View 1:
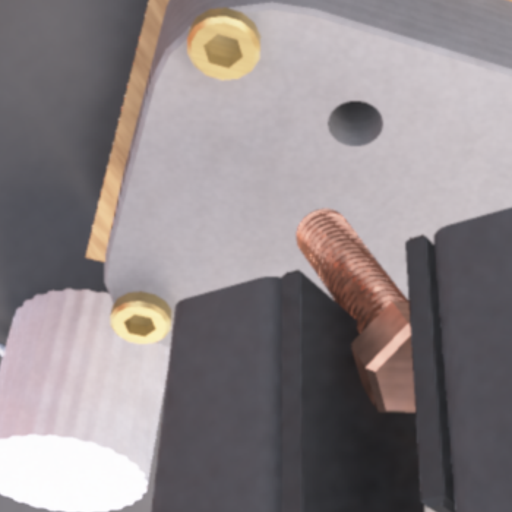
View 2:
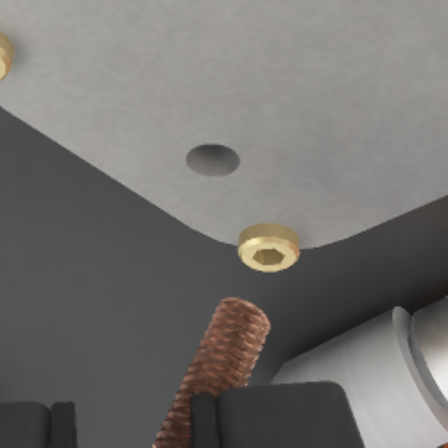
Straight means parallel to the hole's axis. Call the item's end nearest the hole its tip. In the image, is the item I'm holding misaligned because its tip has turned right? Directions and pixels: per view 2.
Yes
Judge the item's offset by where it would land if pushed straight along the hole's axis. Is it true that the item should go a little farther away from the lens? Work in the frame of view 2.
No
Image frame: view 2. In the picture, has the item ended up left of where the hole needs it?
No
